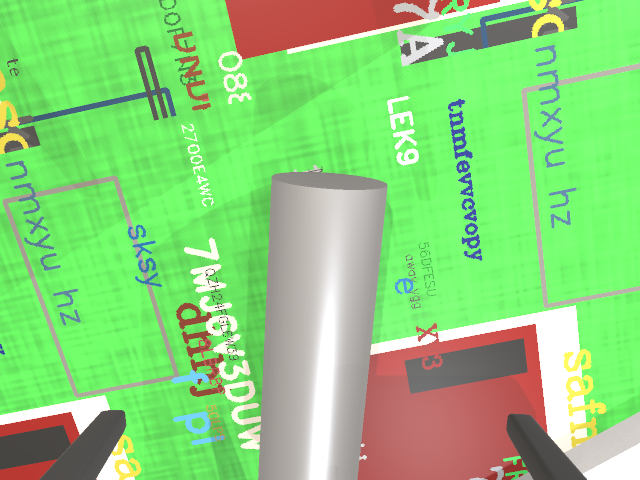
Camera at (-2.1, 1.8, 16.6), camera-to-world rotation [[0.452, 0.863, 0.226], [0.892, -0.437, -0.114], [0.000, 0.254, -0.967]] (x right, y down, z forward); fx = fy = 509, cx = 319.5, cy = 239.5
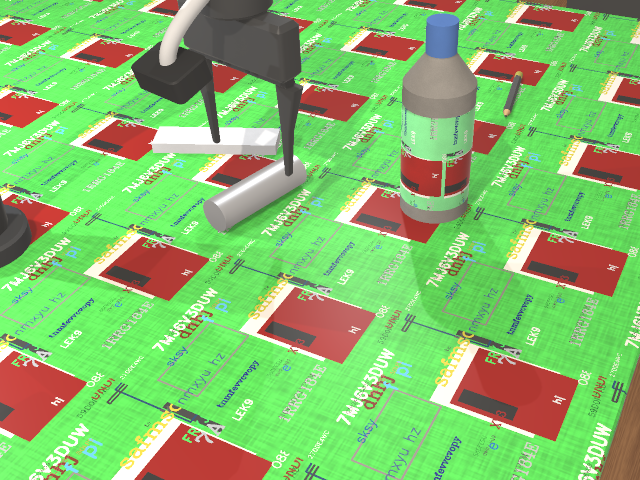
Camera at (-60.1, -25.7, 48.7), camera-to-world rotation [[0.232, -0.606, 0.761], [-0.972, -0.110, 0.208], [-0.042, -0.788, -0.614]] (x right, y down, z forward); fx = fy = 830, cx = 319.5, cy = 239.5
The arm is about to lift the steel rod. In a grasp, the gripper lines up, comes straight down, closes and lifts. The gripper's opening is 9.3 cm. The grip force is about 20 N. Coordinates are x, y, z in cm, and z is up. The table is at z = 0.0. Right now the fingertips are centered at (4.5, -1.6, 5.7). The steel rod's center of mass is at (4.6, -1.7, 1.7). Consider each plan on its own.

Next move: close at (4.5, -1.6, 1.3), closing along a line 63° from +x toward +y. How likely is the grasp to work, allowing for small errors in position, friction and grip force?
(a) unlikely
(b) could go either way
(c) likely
c

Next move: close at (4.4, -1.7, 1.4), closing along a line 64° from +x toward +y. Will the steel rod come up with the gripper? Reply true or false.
true

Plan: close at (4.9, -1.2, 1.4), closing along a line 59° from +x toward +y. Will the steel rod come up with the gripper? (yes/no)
yes

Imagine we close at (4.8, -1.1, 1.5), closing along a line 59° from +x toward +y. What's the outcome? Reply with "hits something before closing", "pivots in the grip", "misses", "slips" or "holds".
holds

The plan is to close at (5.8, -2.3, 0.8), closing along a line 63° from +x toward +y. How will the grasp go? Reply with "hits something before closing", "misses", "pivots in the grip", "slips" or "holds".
holds

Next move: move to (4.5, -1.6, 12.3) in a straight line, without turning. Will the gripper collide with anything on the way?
No

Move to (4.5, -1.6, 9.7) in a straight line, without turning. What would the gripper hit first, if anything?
Nothing

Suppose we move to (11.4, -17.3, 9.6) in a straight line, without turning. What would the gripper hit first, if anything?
The bottle
